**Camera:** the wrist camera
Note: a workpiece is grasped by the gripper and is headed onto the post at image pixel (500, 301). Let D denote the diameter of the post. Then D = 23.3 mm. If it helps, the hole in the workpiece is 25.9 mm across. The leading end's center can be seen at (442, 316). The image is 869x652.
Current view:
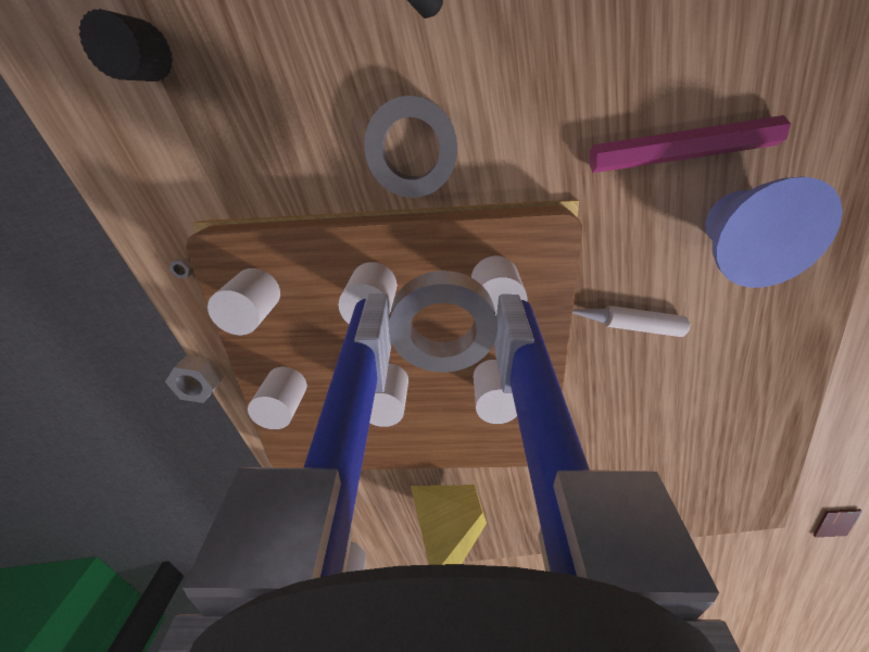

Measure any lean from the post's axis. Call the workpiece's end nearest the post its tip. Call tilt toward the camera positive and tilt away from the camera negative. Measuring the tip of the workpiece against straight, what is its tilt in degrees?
+5°
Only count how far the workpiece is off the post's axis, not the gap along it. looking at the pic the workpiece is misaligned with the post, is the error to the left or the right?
to the left
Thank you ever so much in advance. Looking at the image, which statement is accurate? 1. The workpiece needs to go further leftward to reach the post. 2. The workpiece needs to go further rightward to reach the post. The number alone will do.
2
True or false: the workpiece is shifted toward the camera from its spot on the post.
True
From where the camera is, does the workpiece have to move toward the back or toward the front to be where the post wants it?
back
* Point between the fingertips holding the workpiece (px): (442, 319)
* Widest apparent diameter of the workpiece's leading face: 103 px
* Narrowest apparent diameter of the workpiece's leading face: 85 px
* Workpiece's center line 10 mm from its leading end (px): (443, 330)
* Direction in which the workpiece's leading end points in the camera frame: [0.01, -0.58, 0.82]
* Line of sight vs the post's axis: 27 deg
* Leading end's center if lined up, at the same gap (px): (505, 320)
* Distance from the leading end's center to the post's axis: 25.4 mm
